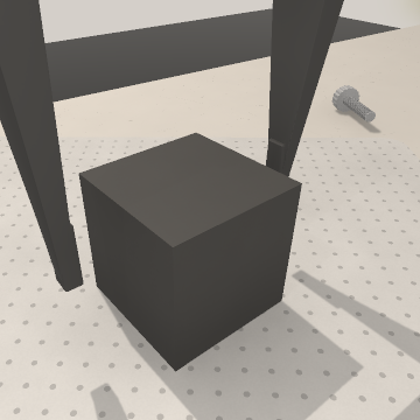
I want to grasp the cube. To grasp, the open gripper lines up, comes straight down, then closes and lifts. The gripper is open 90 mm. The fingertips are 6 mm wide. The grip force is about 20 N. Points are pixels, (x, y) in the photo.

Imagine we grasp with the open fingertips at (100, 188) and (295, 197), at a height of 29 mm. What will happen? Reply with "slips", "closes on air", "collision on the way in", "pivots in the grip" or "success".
slips
